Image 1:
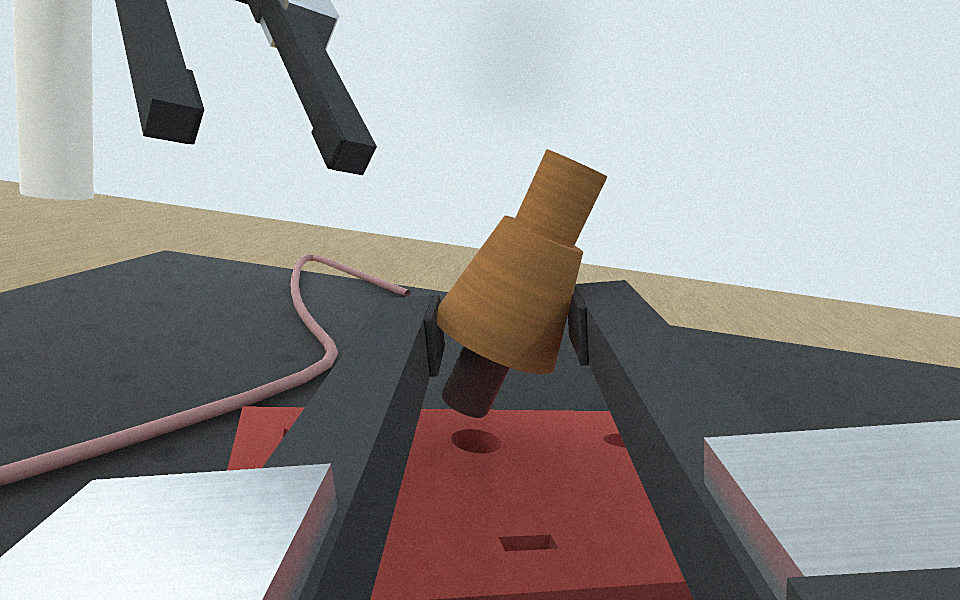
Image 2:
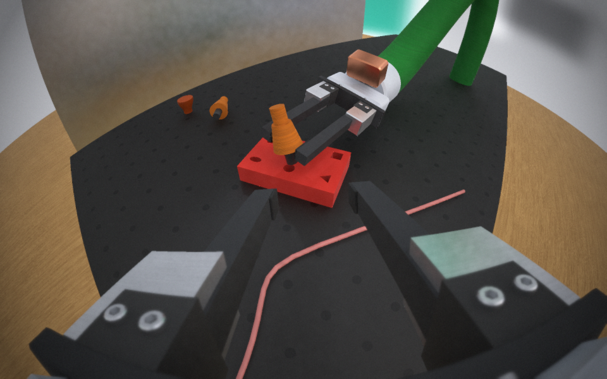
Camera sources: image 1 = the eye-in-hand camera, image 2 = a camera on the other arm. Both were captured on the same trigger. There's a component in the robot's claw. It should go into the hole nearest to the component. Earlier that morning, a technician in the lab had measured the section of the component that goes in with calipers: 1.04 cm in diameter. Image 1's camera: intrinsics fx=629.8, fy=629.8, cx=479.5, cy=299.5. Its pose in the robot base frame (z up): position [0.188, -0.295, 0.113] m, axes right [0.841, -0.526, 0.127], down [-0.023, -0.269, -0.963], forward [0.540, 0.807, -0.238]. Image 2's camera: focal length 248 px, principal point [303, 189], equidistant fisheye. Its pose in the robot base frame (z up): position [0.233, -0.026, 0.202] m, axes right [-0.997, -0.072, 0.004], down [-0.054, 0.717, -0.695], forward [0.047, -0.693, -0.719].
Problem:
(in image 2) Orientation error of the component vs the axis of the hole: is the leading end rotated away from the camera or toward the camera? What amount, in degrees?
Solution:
Toward, 11 degrees
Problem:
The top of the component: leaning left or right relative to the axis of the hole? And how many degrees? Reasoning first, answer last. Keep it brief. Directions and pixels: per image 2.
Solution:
Leading end at [292, 162]
50 mm back along its center line: [277, 109]
If it were straight, that would be at [291, 112]
The difference has a component of 13.7 px left
At about 1.27 px/mm, that's 13.7 / 1.27 = 10.8 mm
Its top leans asin(10.8 / 50) = 12° that way, so its leading end points right
Answer: Left, 12 degrees
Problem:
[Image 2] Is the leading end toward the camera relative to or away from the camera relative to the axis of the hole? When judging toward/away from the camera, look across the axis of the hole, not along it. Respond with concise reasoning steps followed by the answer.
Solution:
Image 2: leading end at [292, 162], hole at [289, 168]
Image 1: leading end at [464, 404], hole at [476, 440]
Let g be the gap along the axis, d the offset away from image 2's camera, and s the offset to the right in image 2
s ≈ 3.3 mm
In image 2 it looks 5.2 mm out along the axis: 0.76 g + 0.66 d - 0.01 s = 5.2
In image 1 it looks 6.9 mm out along the axis: 0.9 g - 0.32 d - 0.3 s = 6.9
Solving: g = 8.2 mm, d = -1.5 mm
Answer: Toward
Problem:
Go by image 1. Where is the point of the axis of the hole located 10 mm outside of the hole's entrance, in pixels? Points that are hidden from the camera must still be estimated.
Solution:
[482, 396]
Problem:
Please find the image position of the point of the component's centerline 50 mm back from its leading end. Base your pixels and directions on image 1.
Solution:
[570, 177]
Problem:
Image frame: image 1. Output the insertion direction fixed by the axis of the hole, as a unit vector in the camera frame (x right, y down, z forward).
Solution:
[-0.13, 0.96, 0.24]
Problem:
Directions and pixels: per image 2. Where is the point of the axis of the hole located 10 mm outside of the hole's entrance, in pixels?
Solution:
[288, 159]
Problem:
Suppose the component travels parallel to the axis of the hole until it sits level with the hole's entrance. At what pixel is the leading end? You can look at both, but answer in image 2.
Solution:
[292, 169]
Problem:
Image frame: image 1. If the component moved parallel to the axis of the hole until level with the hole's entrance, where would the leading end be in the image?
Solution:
[459, 440]
